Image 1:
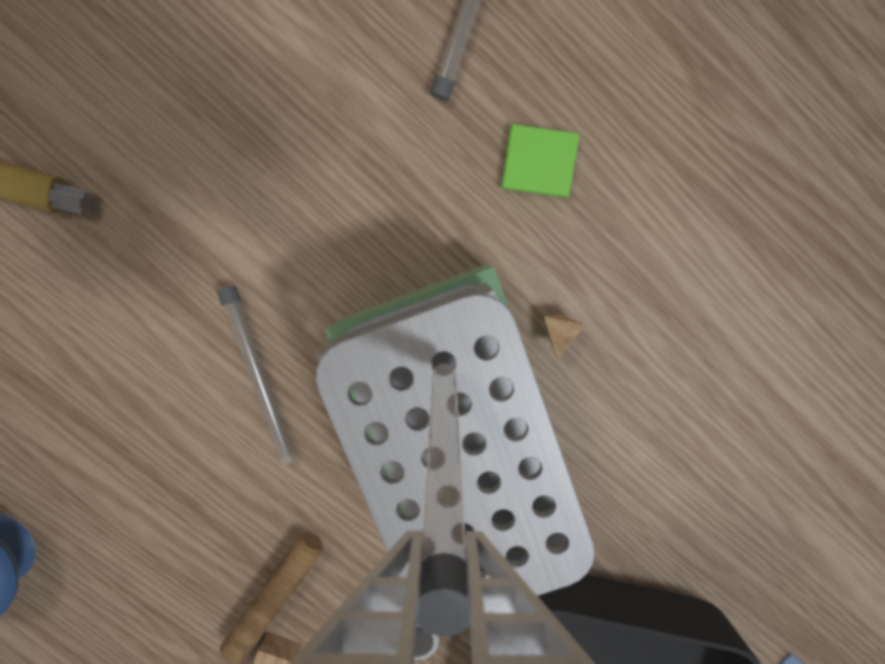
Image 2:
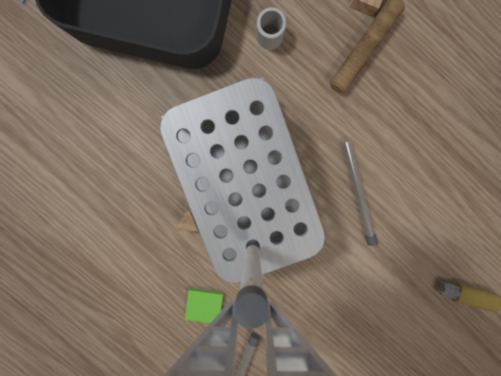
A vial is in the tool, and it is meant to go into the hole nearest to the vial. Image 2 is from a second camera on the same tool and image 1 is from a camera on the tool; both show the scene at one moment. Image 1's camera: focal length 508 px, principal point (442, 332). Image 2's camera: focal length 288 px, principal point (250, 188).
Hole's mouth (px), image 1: (443, 363)
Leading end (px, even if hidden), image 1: (444, 373)
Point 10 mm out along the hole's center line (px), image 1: (443, 370)
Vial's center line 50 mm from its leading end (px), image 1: (444, 451)
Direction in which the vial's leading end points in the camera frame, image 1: [0.00, -0.31, 0.95]
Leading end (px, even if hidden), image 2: (252, 251)
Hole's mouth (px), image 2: (253, 246)
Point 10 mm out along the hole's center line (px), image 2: (253, 251)
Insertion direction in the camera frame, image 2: [0.01, -0.09, 1.00]
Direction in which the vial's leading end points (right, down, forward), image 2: [0.01, 0.05, 1.00]
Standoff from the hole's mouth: 12 mm
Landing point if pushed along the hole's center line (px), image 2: (252, 245)
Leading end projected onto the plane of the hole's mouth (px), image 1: (444, 365)
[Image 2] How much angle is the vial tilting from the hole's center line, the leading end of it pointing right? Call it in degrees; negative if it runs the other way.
0
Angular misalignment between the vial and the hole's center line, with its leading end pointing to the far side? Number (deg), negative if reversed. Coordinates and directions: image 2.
+8
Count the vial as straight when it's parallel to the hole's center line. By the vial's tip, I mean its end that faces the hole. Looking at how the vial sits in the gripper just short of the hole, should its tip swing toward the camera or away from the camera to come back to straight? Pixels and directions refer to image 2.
Its tip should swing 8° toward the camera.
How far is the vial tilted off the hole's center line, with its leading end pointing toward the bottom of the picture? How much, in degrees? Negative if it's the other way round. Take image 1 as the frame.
-8
